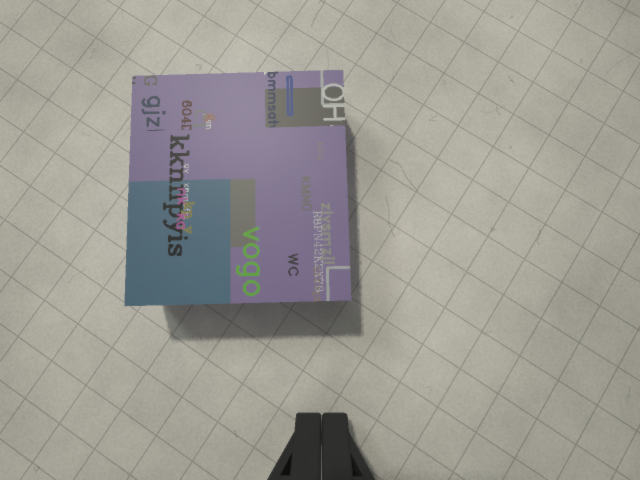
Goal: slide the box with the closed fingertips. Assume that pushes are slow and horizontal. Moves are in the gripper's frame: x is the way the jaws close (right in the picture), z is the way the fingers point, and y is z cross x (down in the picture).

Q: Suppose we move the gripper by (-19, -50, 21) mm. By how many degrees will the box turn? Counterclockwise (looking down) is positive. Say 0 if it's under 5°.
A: 0
